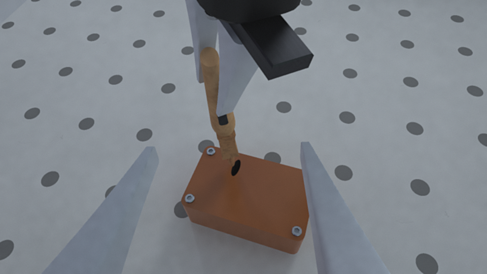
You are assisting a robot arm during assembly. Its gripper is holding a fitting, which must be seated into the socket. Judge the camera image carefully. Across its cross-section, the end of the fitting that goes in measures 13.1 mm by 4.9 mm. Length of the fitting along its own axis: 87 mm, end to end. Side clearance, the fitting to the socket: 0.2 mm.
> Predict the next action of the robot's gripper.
Swing the fitting's tail end 3 deg right, pivoting on its tip. Twist it 30 deg clockwise, as seen from its tail end. Move the fitting 2.8 mm right and 1.8 mm toward the camera. Then guide it straight in.

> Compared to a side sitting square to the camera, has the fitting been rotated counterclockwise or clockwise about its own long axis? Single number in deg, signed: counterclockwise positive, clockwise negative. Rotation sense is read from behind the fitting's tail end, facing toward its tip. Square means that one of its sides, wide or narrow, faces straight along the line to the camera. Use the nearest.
1

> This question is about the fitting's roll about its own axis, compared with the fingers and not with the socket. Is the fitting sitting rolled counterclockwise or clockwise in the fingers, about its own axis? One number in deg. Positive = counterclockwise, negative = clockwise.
-15
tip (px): (230, 158)
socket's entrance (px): (235, 167)
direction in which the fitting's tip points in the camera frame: [0.08, 0.57, 0.82]
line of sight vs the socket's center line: 29 deg
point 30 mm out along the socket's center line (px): (233, 143)
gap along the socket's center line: 9.9 mm
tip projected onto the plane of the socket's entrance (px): (231, 165)
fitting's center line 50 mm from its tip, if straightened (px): (225, 110)
